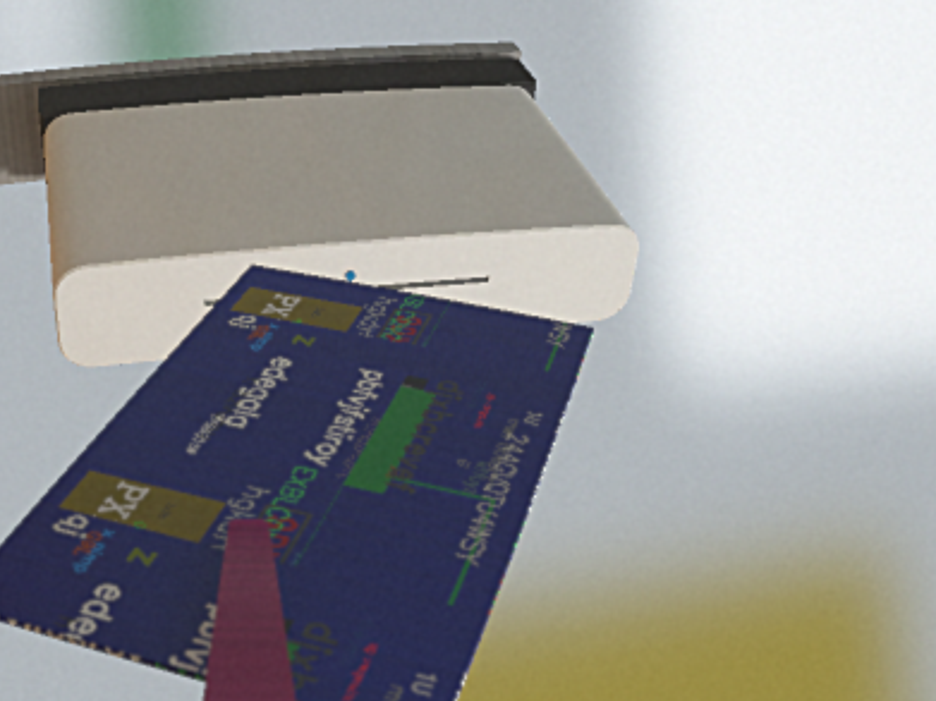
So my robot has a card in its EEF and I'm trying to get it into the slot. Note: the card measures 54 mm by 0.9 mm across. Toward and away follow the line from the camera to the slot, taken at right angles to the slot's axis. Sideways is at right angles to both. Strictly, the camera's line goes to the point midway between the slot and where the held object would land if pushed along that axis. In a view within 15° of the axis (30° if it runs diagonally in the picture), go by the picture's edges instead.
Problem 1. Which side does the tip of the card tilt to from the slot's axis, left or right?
right

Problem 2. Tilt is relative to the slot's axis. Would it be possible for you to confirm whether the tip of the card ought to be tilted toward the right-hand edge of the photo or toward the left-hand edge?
It ought to be tilted toward the left-hand edge.

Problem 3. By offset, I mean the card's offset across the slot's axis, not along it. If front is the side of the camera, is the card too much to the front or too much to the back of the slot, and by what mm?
Too much to the front, 23 mm.

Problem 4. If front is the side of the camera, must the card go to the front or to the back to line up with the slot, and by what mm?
To the back, 23 mm.

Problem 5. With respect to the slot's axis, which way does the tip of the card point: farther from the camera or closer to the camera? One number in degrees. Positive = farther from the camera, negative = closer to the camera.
18.6

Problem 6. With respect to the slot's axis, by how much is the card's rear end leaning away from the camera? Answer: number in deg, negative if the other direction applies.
-18.6

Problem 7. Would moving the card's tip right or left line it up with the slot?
left

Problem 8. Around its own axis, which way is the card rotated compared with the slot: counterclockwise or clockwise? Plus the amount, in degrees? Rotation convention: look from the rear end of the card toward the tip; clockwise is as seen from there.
1.2° counterclockwise

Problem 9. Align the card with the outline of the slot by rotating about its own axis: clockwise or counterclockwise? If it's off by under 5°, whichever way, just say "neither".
neither

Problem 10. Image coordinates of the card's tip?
[418, 295]

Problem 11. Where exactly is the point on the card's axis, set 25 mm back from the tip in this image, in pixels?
[367, 375]

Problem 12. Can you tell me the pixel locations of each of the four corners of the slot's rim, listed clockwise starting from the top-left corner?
[209, 300], [483, 277], [483, 282], [209, 305]

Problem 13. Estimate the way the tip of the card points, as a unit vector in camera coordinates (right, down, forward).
[0.38, -0.55, 0.75]

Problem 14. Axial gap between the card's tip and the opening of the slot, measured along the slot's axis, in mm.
39 mm

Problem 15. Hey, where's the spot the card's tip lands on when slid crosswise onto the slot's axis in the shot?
[401, 423]

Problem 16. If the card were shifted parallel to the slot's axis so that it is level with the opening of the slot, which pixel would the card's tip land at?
[359, 172]

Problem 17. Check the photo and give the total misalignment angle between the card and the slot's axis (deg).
31.8
